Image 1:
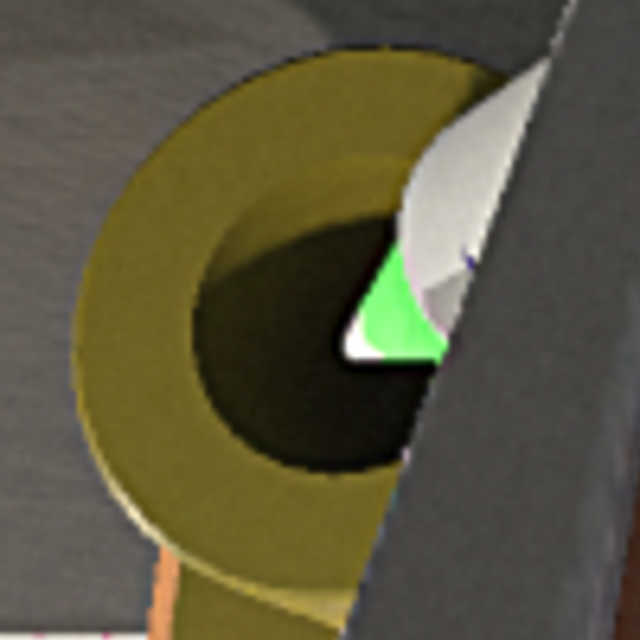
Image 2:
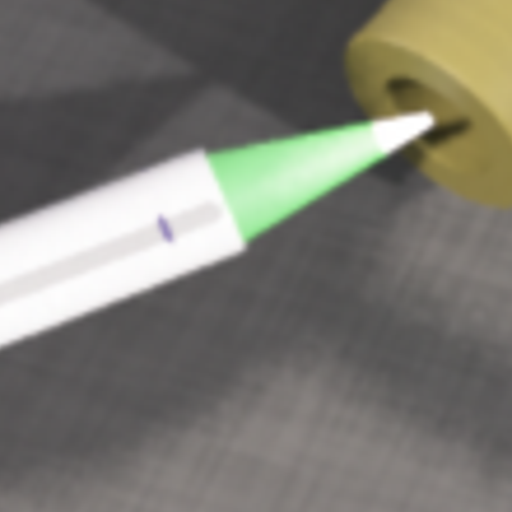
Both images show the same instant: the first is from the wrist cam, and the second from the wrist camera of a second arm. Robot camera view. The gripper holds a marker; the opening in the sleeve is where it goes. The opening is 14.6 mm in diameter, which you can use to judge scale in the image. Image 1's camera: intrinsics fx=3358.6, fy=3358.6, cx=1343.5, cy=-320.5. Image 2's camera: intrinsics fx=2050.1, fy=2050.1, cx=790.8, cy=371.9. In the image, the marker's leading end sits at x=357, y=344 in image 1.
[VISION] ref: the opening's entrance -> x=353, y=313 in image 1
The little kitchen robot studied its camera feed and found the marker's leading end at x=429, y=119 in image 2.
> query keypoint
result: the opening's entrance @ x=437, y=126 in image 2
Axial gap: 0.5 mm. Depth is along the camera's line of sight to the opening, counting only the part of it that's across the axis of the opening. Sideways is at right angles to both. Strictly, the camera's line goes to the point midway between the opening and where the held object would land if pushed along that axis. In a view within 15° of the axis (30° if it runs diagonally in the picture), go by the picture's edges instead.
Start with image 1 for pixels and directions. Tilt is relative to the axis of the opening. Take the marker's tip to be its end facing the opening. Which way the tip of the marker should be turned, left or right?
It should be turned to the right.
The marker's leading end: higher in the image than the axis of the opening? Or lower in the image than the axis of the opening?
lower
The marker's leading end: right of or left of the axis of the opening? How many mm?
right, 0.5 mm
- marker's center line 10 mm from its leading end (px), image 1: x=430, y=301
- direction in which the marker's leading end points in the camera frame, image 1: [-0.54, 0.34, 0.77]
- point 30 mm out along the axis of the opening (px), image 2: x=260, y=324
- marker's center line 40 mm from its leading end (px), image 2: x=72, y=258
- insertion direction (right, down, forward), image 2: [0.53, -0.73, 0.43]
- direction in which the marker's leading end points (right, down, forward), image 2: [0.90, -0.39, 0.19]
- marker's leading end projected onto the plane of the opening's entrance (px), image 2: x=431, y=116
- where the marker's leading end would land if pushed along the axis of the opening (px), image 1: x=360, y=346
